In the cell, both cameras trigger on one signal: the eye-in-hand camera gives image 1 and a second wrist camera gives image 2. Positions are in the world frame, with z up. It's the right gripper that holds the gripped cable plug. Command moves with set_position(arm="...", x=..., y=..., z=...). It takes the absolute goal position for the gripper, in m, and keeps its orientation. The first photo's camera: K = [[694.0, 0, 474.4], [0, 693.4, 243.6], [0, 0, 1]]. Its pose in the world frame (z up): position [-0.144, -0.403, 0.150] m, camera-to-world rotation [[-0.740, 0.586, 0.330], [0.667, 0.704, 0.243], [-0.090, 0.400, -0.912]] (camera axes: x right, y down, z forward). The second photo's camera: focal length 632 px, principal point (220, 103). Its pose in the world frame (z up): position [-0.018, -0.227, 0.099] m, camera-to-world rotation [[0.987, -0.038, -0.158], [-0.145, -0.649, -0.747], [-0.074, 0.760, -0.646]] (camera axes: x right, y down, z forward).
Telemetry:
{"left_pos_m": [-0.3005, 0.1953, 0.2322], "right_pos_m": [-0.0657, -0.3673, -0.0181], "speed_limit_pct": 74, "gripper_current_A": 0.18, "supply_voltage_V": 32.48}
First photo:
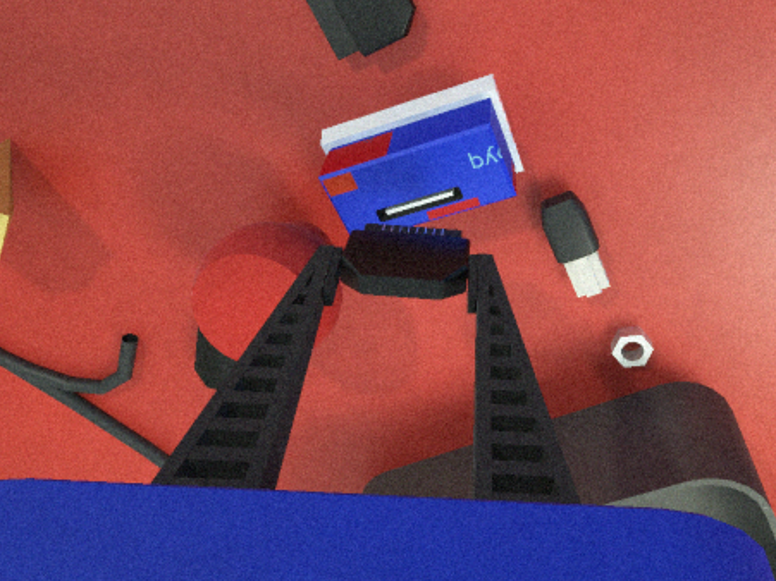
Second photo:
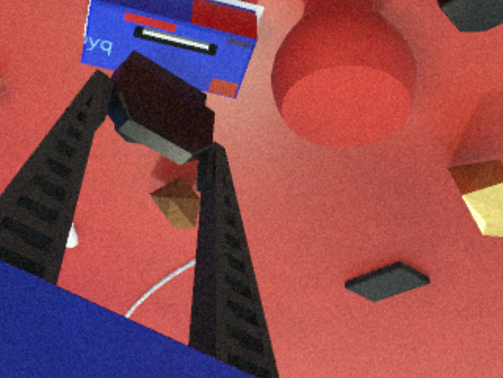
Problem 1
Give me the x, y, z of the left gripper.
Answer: [-0.3005, 0.1953, 0.2322]

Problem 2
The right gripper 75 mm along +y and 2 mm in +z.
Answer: set_position(arm="right", x=-0.0657, y=-0.2923, z=-0.0161)
